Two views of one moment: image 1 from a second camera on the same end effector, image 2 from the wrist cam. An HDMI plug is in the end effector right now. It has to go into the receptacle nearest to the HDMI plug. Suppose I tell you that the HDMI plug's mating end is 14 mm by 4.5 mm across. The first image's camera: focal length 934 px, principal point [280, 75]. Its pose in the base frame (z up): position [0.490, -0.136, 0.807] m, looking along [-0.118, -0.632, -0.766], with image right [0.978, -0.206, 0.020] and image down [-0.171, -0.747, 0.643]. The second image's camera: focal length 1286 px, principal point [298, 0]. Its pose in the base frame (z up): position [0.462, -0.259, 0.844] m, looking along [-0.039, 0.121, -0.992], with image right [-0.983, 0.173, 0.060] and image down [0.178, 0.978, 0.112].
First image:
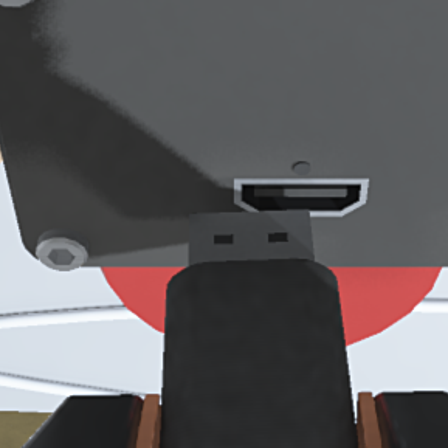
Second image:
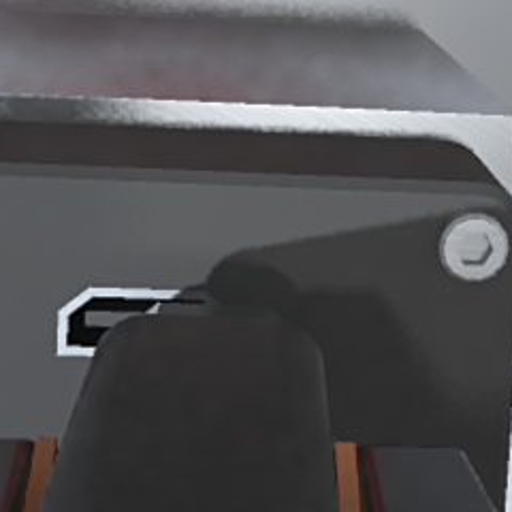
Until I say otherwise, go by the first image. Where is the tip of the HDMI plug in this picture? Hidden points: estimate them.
[249, 222]
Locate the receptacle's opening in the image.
[300, 197]
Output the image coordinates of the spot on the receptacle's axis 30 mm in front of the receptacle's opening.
[311, 429]
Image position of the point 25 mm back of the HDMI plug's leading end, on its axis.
[257, 417]
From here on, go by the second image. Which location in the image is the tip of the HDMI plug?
[213, 328]
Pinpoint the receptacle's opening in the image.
[146, 323]
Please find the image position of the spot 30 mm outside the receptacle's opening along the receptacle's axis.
[121, 481]
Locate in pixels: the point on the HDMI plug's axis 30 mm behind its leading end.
[193, 492]
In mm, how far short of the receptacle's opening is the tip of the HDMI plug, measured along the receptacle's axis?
3.2 mm
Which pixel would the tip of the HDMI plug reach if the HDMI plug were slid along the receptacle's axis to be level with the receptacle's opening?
[213, 315]
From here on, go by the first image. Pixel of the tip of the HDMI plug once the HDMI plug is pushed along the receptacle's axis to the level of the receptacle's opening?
[249, 202]
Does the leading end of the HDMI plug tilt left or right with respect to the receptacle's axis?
left
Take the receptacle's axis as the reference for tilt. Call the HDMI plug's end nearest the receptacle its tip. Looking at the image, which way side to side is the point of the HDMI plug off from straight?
Left
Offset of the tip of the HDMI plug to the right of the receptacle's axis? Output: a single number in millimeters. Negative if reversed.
-6.1
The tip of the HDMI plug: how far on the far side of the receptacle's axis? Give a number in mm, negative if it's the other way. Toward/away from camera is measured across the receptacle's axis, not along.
+0.8
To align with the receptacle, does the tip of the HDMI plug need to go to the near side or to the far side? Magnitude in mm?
near side, 0.8 mm
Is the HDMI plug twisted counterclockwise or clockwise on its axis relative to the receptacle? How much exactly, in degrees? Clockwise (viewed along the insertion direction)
counterclockwise, 1°
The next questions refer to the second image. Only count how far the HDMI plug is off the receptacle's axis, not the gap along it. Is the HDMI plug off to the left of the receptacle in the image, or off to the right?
It's off to the right.
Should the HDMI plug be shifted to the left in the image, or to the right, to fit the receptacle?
It should be shifted to the left.
